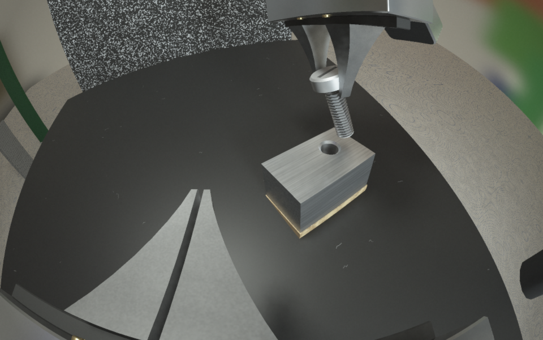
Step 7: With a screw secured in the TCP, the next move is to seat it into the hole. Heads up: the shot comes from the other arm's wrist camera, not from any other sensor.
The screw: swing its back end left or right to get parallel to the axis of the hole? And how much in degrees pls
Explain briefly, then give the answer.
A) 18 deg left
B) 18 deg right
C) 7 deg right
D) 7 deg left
Tip at [345, 133]
50 mm back along its center line: [330, 81]
If it were straight, that would be at [351, 80]
The difference has a component of 20.1 px left
At about 1.29 px/mm, that's 20.1 / 1.29 = 15.6 mm
Its back end leans asin(15.6 / 50) = 18° that way, so its tip points right
So: B

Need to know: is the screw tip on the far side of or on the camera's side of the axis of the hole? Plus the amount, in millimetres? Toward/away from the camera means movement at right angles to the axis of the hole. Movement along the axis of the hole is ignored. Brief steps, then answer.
Tip at [345, 133], hole at [329, 147]
Gap along the axis ≈ 9.5 mm
Pushed straight in, it lands at [344, 141]
Its miss has a component of 7.4 px away from the camera
Scale that way ≈ 0.67 px/mm
Offset = 7.4 / 0.67 = 11.0 mm
So: 11.0 mm to the far side
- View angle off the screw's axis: 56 deg
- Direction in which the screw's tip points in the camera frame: [0.39, 0.70, 0.59]
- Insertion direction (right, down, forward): [0.09, 0.72, 0.69]
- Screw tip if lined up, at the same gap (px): [330, 138]
